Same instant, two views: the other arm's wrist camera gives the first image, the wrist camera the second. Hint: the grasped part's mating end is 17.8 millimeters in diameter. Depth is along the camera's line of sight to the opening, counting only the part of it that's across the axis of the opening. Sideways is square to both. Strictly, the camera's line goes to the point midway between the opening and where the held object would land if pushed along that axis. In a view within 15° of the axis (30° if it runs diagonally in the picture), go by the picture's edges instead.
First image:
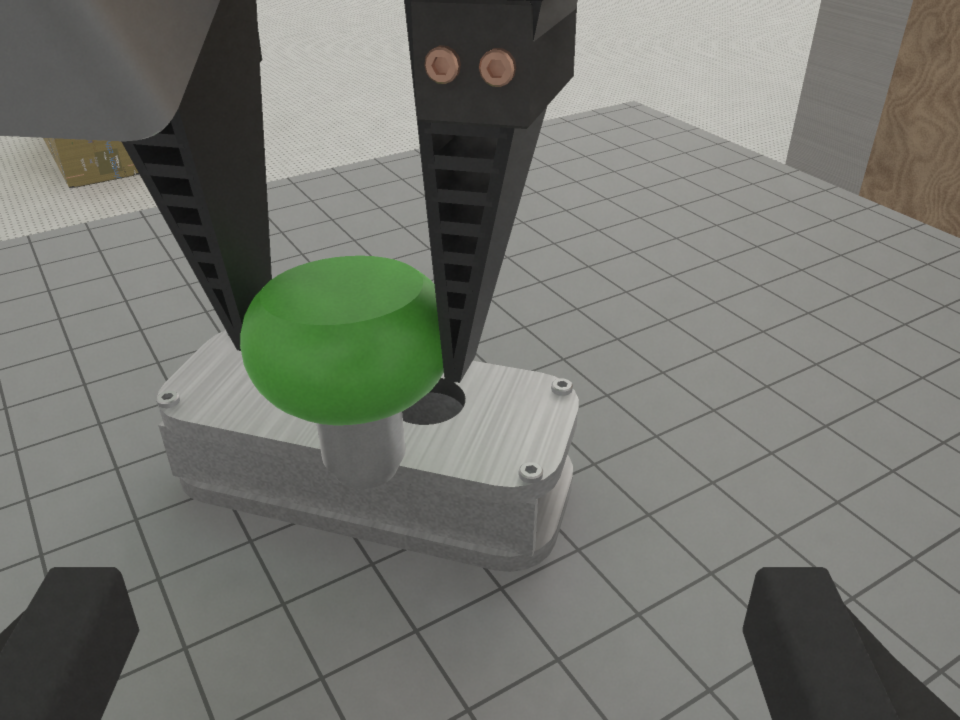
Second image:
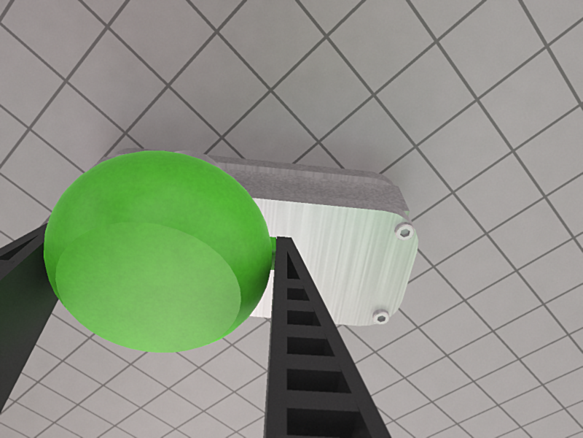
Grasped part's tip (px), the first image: (366, 469)
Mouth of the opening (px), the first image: (426, 399)
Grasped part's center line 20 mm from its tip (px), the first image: (356, 391)
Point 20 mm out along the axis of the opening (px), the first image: (423, 332)
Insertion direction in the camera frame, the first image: [0.00, 0.82, 0.58]
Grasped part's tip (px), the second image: (194, 174)
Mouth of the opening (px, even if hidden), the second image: (192, 263)
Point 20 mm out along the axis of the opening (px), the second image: (174, 308)
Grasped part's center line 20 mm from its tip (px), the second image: (178, 217)
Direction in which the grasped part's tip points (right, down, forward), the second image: [-0.02, -0.57, 0.82]
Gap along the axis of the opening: 4.0 mm
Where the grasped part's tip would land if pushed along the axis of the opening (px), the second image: (197, 167)
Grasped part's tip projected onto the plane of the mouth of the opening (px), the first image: (368, 483)
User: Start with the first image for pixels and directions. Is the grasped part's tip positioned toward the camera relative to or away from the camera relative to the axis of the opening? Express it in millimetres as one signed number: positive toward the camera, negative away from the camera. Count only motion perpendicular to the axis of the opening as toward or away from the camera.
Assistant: 28.1
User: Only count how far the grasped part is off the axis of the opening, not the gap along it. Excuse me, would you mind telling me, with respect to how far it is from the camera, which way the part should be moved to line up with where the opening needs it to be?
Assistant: Farther from the camera
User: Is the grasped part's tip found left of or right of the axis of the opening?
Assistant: Left
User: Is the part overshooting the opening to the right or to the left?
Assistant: left
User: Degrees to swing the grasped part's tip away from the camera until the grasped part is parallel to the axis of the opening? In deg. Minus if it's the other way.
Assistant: 5.5
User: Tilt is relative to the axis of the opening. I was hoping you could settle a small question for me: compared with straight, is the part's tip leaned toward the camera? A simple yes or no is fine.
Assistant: Yes
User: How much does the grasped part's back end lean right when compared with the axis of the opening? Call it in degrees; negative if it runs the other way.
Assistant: -1.4
